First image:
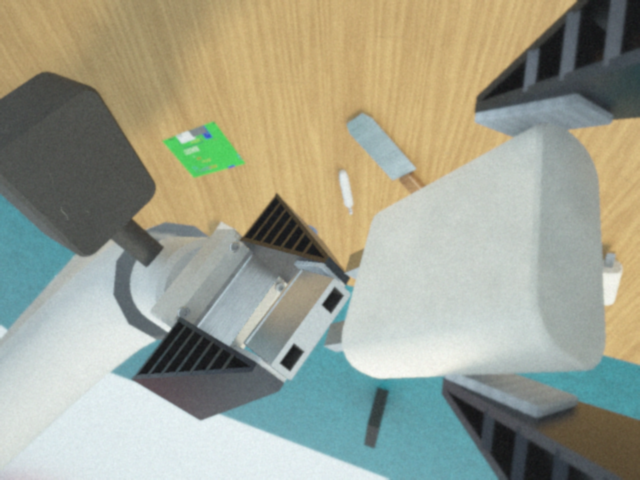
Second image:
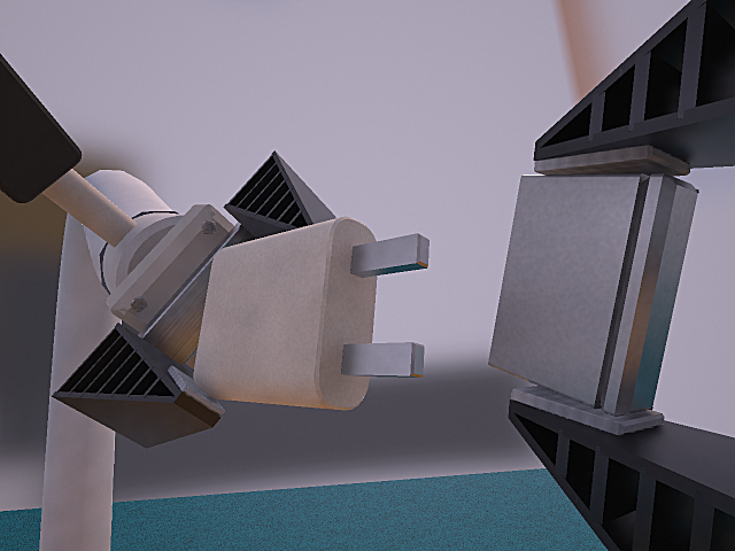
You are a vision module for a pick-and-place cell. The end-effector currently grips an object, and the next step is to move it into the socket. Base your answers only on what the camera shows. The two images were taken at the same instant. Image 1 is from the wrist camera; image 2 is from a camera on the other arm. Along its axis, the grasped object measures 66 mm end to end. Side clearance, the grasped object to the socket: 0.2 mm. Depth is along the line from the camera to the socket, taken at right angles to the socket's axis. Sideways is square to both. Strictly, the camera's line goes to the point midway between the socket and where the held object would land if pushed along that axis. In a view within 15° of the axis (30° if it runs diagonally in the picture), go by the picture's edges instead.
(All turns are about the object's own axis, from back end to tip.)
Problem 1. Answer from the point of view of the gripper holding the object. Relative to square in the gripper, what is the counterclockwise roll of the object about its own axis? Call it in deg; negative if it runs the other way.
-24
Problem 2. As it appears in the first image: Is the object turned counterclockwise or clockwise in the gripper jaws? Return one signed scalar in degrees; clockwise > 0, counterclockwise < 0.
24
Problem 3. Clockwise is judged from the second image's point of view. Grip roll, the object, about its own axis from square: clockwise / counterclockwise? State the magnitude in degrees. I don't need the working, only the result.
24 degrees counterclockwise
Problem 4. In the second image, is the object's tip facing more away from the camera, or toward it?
toward
